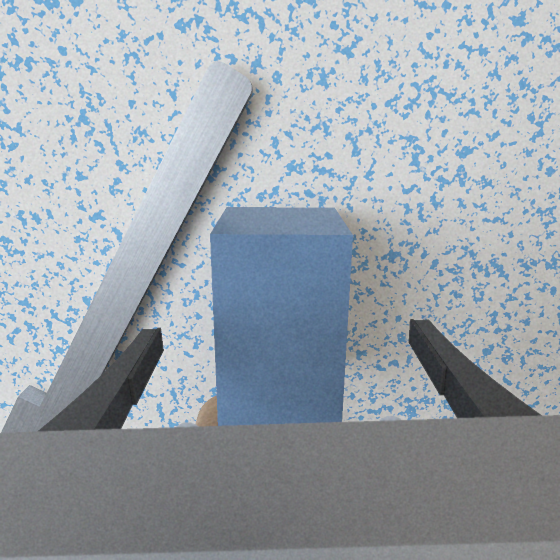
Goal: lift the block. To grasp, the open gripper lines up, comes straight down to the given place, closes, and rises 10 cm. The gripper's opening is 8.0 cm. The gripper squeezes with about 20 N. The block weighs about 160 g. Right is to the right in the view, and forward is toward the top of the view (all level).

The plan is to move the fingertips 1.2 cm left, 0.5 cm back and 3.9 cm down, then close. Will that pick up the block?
Yes
